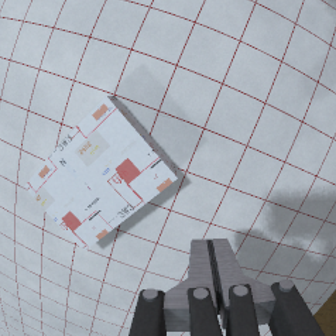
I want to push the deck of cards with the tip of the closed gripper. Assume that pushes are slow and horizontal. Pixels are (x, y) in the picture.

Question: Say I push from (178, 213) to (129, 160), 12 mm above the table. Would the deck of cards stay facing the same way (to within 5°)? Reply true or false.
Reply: false
